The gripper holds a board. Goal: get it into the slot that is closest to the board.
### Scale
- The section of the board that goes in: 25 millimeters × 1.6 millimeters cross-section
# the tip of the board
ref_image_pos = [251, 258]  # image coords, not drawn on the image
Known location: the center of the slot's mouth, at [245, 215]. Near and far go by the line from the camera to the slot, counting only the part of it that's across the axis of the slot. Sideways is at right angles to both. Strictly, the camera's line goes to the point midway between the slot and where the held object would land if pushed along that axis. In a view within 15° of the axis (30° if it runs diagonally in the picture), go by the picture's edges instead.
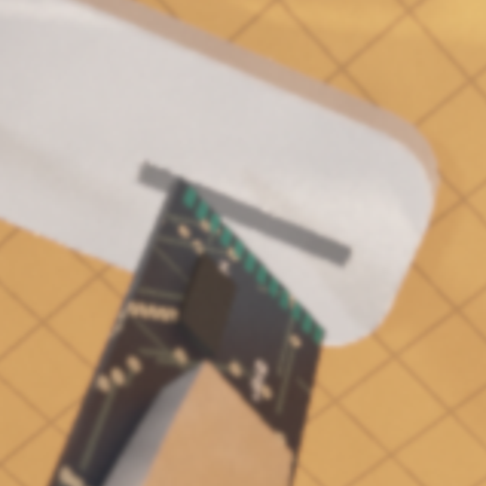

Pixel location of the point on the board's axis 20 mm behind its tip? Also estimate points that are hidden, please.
[221, 357]
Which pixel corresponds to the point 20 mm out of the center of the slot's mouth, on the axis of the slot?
[206, 291]
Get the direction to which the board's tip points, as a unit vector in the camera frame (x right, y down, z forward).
[0.01, -0.58, 0.82]
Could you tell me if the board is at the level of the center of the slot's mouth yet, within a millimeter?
No
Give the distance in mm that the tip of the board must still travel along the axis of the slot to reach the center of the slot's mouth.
9.0 mm
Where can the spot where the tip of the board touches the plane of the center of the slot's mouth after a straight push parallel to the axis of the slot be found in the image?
[266, 225]
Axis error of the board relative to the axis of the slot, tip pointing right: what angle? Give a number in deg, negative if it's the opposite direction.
-5
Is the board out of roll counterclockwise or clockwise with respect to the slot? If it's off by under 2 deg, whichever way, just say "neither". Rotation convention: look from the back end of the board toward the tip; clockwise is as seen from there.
Clockwise
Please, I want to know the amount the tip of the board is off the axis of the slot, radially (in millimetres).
2.8 mm
